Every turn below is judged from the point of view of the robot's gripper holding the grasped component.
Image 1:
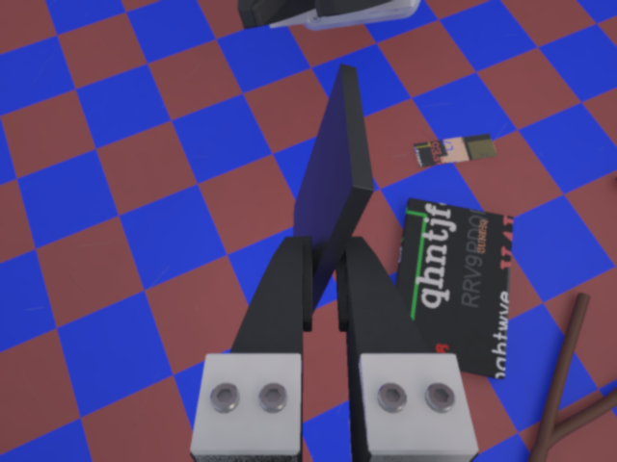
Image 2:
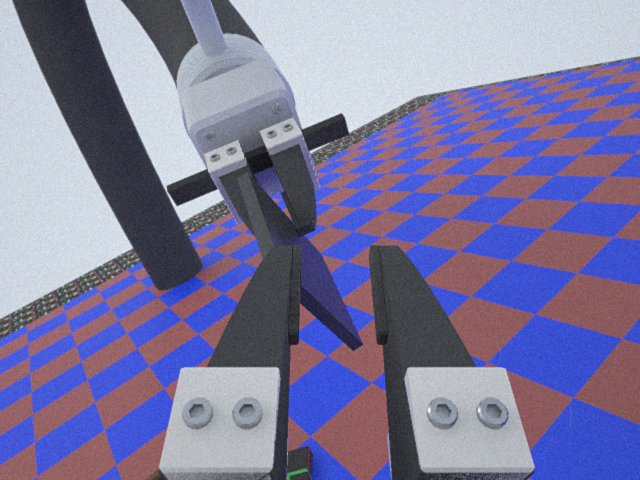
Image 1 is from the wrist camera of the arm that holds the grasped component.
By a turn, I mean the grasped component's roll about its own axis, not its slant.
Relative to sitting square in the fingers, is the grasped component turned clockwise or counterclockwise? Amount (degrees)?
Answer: Clockwise, 14°

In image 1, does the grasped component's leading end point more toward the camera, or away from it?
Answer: Away

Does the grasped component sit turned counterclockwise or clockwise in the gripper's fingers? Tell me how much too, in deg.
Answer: Clockwise, 14°
